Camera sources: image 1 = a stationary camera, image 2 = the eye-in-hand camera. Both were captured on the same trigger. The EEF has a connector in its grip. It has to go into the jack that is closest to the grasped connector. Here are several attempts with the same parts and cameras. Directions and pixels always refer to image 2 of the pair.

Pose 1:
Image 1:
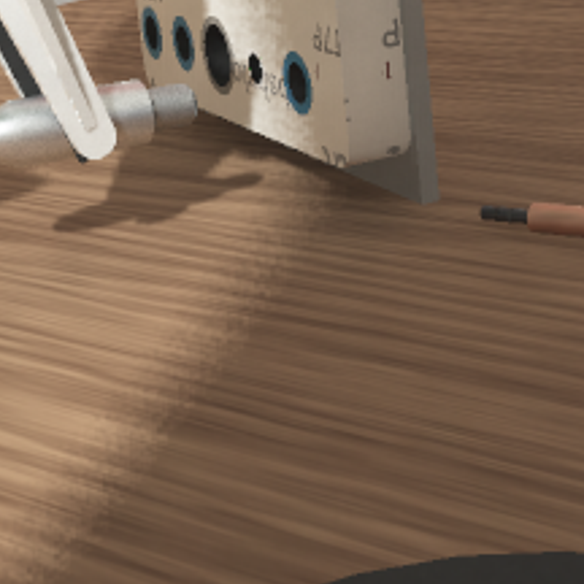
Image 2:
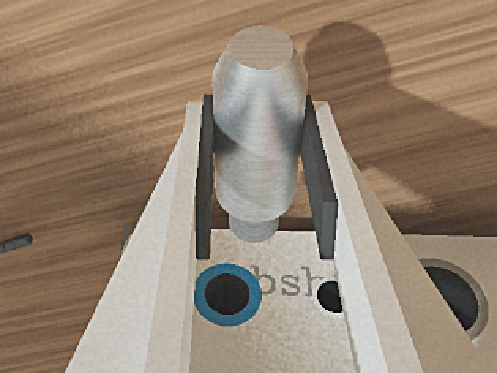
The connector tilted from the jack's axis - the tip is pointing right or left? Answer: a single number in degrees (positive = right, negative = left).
3
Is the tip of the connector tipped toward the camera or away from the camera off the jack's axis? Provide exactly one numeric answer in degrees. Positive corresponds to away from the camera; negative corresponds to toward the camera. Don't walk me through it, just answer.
2
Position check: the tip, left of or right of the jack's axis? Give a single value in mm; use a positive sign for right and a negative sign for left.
4.2
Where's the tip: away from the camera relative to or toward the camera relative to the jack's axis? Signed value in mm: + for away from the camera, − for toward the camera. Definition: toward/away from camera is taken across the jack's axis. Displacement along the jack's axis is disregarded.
1.1
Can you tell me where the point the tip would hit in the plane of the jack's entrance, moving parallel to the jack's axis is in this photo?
(244, 291)
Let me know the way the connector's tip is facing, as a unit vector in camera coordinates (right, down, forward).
[0.00, 0.71, 0.71]

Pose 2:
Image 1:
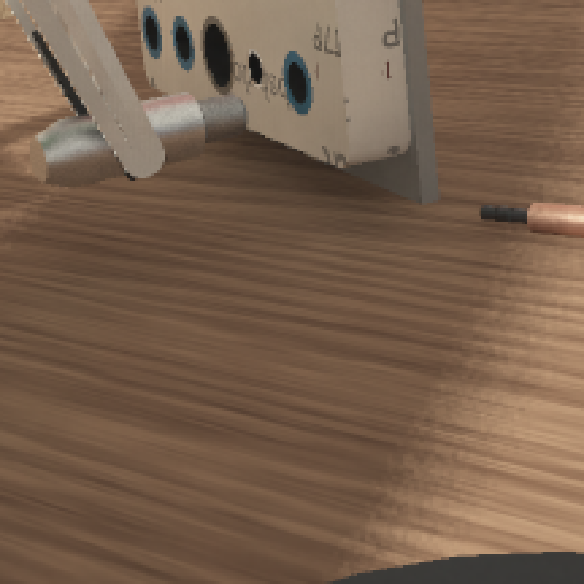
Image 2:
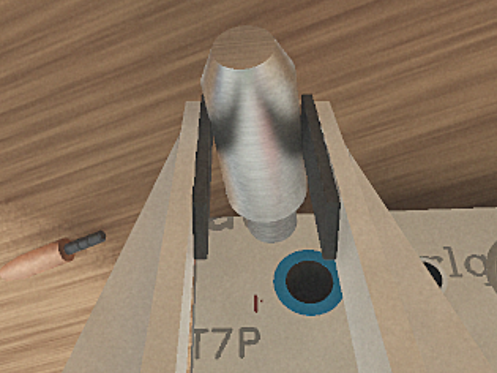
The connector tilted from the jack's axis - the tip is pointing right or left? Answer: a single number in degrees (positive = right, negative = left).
4
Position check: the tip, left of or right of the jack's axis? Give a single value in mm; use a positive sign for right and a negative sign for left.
-8.3
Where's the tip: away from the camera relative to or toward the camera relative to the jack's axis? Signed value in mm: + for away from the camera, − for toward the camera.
2.2
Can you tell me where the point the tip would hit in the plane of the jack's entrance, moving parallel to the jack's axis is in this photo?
(274, 272)
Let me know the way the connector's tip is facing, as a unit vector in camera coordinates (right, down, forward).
[0.14, 0.71, 0.69]
